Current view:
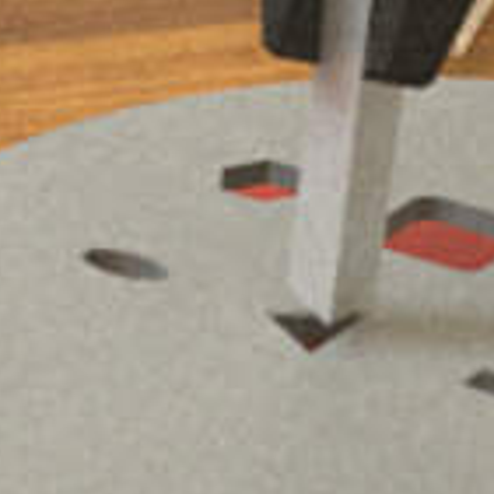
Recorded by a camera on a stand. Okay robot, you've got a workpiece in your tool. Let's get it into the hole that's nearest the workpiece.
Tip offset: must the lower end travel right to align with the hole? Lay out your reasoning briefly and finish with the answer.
Lower end at (330, 302), hole at (313, 324)
Gap along the axis ≈ 2.2 mm
Pushed straight in, it lands at (329, 318)
Its miss has a component of 16.5 px right
Scale that way ≈ 8.36 px/mm
Offset = 16.5 / 8.36 = 2.0 mm
So: no

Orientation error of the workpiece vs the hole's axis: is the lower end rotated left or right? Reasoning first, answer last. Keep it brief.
Lower end at (330, 302)
30 mm back along its center line: (360, 72)
If it were straight, that would be at (339, 72)
The difference has a component of 20.8 px right
At about 8.71 px/mm, that's 20.8 / 8.71 = 2.4 mm
Its top leans asin(2.4 / 30) = 5° that way, so its lower end points left
So: left

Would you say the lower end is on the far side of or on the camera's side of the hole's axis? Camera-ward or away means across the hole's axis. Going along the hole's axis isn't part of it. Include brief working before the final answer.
Lower end at (330, 302), hole at (313, 324)
Gap along the axis ≈ 2.2 mm
Pushed straight in, it lands at (329, 318)
Its miss has a component of 6.8 px away from the camera
Scale that way ≈ 3.79 px/mm
Offset = 6.8 / 3.79 = 1.8 mm
So: far side

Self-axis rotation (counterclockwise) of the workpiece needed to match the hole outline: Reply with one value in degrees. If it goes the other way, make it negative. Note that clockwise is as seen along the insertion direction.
-1
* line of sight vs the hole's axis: 63 deg
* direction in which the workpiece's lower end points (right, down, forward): [-0.05, 0.90, 0.43]
